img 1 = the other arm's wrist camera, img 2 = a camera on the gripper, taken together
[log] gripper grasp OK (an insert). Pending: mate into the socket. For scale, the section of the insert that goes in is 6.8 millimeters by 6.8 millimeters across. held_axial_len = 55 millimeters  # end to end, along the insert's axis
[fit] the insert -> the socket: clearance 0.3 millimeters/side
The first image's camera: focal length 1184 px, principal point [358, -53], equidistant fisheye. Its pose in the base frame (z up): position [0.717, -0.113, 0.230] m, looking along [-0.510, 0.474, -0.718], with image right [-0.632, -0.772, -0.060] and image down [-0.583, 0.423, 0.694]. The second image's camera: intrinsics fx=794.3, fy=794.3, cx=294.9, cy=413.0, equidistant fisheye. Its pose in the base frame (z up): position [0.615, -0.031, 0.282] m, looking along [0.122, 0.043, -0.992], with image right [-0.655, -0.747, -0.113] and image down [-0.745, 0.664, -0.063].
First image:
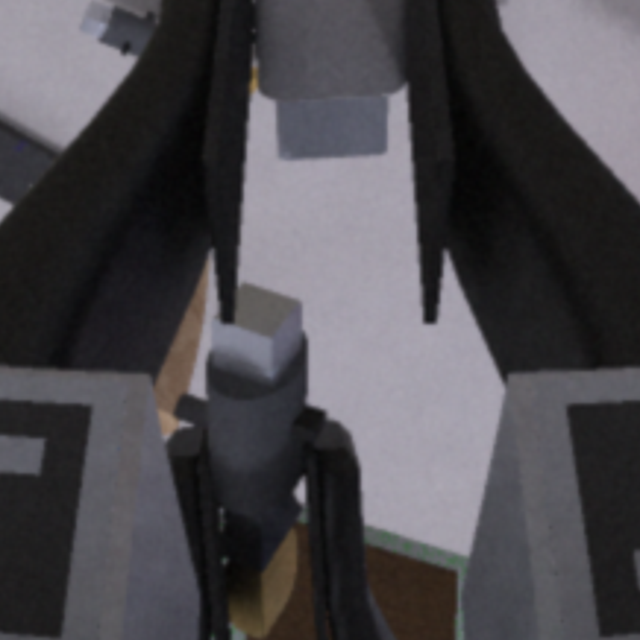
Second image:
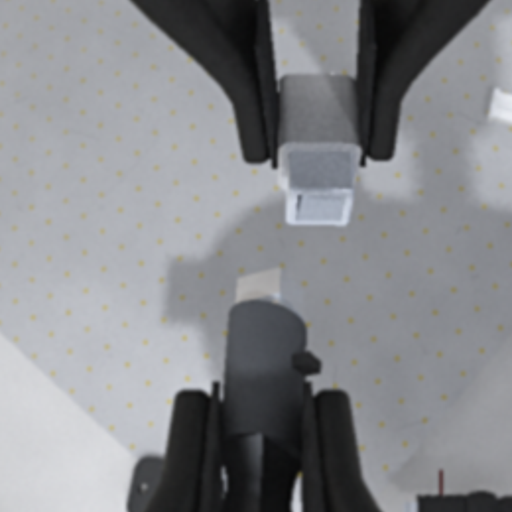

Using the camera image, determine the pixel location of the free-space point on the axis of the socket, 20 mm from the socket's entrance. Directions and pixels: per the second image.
[323, 321]
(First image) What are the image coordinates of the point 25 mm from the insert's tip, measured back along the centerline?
[258, 470]
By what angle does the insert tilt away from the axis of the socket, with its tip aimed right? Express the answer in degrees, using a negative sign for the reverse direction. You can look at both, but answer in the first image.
3
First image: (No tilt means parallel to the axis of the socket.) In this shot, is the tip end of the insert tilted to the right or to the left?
It's tilted to the right.
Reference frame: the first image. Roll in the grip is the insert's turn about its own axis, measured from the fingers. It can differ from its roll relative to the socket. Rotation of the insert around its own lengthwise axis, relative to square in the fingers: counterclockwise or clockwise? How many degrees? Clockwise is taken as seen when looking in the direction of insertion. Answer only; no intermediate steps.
29° counterclockwise
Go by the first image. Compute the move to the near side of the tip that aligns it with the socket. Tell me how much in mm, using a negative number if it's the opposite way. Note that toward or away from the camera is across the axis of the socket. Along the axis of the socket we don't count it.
-6.9
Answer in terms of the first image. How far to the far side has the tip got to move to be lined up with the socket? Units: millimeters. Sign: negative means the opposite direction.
6.9
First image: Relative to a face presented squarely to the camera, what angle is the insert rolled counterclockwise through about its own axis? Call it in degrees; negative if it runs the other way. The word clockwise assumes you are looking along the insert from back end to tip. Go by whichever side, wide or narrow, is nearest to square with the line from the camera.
28
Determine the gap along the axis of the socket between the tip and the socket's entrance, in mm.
17.4
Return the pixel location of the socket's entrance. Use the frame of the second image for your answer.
[319, 208]
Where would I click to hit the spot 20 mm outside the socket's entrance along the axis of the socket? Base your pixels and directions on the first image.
[330, 277]
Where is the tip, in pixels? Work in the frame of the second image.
[270, 283]
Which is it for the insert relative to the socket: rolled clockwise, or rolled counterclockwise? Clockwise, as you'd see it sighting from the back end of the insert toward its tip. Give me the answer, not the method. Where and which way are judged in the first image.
Counterclockwise
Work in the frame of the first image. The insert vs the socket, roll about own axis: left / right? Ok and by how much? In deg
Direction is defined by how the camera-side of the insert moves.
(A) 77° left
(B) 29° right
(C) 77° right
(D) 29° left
D
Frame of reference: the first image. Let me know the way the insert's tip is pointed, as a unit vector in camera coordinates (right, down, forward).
[0.04, -0.91, -0.41]
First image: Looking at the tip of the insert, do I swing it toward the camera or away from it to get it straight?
Toward
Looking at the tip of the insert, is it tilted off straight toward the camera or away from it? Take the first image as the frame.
Away
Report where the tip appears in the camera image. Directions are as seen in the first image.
[257, 309]
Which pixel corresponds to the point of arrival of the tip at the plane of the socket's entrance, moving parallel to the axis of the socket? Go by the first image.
[247, 176]
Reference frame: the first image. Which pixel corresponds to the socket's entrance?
[328, 128]
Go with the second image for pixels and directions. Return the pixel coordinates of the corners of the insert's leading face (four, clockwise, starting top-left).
[237, 277], [280, 265], [302, 290], [261, 300]
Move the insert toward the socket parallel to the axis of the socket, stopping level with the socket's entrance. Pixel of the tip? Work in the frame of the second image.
[270, 183]
